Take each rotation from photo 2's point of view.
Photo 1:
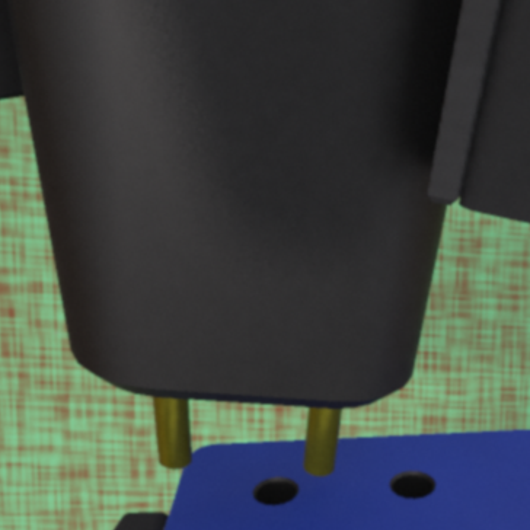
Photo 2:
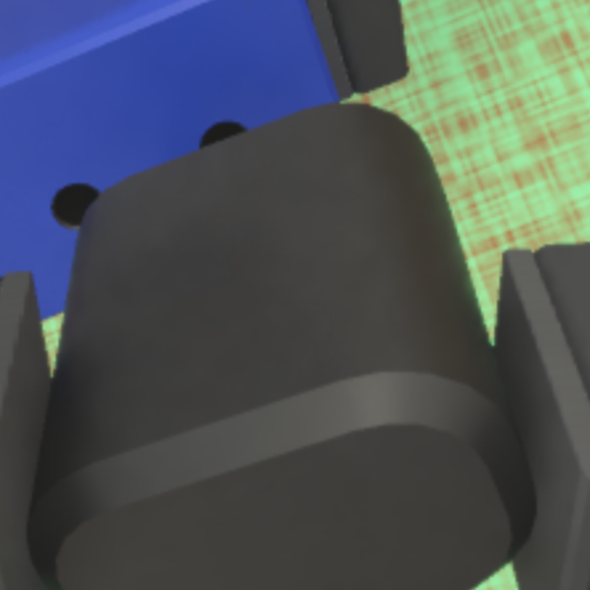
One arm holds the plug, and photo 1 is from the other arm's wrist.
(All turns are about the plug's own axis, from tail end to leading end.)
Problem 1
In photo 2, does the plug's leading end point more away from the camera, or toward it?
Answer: away
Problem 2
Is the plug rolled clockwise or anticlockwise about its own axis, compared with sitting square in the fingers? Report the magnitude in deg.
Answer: 20.6° anticlockwise
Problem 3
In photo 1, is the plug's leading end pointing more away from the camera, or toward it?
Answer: away
